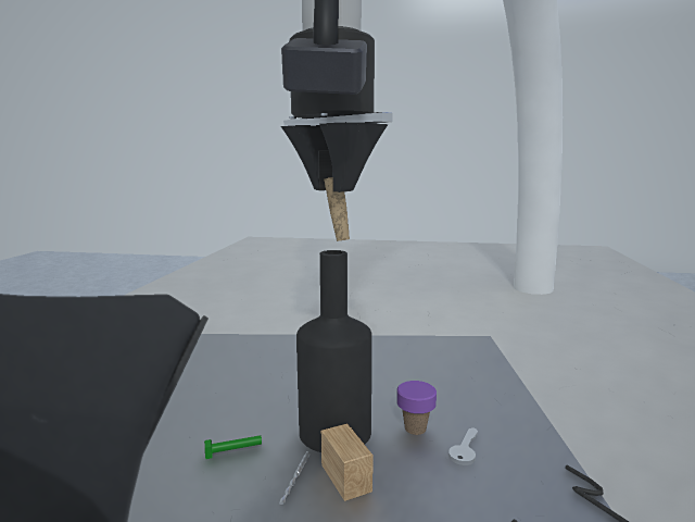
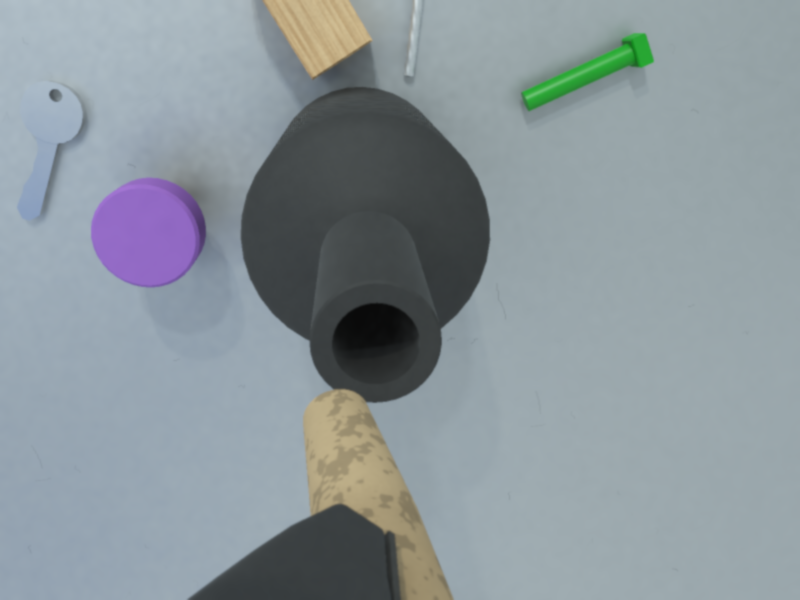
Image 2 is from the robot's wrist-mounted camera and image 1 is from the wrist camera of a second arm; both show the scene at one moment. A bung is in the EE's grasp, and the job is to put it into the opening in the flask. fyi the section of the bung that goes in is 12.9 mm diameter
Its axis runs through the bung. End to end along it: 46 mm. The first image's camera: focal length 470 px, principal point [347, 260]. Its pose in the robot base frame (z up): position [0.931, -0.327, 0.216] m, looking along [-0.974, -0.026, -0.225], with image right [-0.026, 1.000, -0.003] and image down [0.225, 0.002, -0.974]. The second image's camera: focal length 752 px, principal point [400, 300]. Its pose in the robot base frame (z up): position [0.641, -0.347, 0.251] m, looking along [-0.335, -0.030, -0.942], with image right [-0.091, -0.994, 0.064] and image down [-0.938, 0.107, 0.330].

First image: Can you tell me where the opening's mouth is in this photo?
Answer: [333, 252]
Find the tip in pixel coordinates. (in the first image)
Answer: [343, 240]
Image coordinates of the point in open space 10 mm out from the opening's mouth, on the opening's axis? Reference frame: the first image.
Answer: [333, 239]
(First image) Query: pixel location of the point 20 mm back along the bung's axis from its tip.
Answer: [338, 213]
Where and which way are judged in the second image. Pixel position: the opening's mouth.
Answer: [376, 344]
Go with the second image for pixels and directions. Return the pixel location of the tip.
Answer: [336, 417]
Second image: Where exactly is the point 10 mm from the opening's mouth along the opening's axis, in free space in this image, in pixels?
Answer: [378, 371]
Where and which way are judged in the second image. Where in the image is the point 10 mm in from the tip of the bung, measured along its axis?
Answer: [347, 460]
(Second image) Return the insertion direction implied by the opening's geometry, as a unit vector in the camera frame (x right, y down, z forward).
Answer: [-0.06, -0.33, 0.94]
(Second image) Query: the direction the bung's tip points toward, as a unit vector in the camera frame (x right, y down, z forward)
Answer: [-0.23, -0.43, 0.87]
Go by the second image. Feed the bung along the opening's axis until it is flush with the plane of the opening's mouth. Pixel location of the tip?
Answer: [337, 393]
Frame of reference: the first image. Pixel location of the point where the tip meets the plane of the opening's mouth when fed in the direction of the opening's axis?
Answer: [343, 250]
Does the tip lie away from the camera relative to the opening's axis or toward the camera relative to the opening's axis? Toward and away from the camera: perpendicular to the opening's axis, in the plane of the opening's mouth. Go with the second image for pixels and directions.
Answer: Away
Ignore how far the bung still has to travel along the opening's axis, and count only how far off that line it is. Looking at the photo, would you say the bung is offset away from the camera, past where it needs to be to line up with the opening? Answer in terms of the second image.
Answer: Yes
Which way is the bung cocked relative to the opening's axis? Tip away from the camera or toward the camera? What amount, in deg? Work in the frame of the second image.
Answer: 7° toward
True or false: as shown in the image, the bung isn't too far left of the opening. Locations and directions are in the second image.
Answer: False
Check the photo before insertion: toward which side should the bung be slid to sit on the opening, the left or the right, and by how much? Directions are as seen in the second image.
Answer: The right, 6 mm
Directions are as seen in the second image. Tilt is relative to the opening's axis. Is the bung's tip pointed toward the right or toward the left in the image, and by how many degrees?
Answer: Toward the left, 10°
